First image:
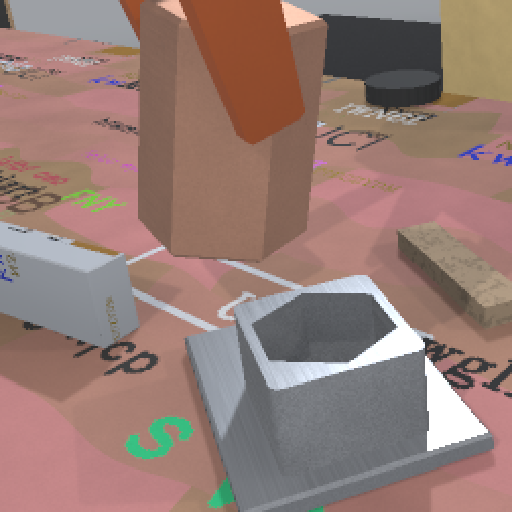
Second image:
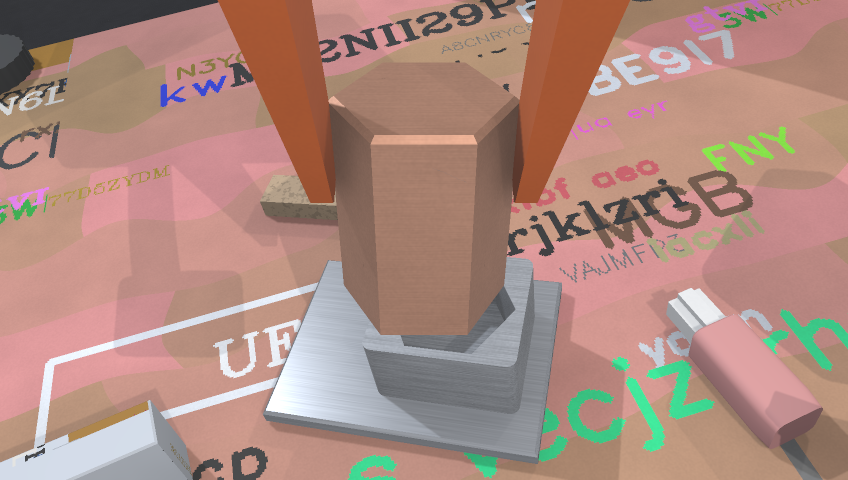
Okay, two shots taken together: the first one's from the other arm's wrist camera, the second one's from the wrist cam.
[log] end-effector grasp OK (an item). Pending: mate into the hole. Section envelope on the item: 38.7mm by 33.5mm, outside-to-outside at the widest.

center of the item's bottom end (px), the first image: (222, 228)
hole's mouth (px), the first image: (323, 325)
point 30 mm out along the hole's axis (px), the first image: (311, 220)
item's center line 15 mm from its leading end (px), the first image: (226, 169)
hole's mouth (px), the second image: (449, 302)
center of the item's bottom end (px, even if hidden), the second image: (424, 288)
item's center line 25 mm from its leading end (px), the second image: (424, 204)
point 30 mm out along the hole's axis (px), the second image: (438, 233)
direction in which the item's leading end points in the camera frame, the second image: [0.00, 0.79, 0.62]
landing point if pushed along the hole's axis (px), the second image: (439, 365)
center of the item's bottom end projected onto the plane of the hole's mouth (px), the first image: (242, 350)
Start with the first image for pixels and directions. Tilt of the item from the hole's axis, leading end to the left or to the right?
left
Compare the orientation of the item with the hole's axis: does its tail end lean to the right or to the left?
right
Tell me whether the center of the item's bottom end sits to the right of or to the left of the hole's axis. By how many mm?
21.2 mm left
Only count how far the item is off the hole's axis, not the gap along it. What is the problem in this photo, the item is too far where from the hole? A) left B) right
A
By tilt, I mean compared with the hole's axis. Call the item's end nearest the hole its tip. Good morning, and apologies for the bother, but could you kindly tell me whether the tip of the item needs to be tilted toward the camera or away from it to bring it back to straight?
Toward
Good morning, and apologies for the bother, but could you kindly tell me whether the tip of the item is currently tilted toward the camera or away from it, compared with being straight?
Away
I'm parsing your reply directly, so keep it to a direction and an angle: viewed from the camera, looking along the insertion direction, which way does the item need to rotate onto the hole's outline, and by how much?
clockwise 14.0°
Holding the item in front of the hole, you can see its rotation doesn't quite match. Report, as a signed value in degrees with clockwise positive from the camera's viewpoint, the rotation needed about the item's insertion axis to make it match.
+14.0 degrees
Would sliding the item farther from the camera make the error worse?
No
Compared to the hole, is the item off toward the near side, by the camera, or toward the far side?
Toward the near side, 6.0 mm.
